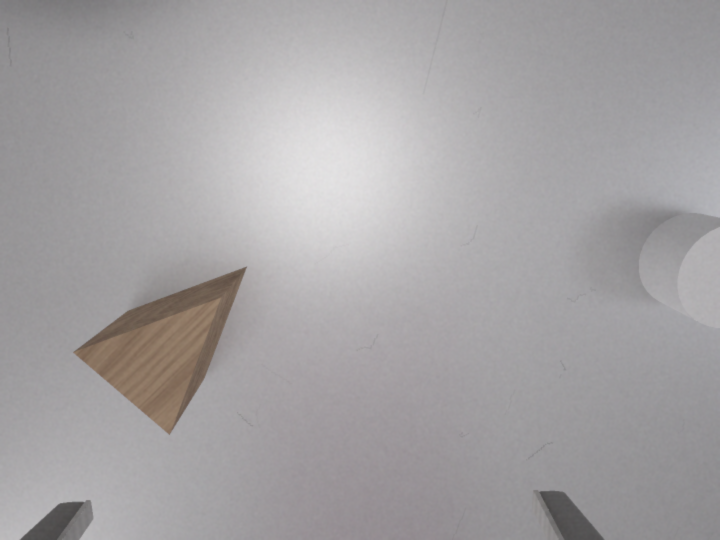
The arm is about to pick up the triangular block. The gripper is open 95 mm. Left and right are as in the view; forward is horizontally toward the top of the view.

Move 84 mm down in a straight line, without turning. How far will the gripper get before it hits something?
About 44 mm
